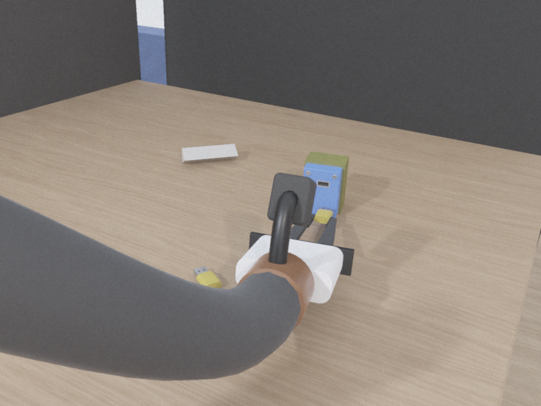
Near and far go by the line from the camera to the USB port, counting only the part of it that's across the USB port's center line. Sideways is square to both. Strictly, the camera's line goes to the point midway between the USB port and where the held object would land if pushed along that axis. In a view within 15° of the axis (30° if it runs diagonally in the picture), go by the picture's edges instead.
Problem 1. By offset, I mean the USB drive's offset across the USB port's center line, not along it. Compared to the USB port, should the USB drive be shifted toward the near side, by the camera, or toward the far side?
Toward the near side, 23 mm.

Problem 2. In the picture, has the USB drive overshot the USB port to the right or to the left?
It has overshot to the right.
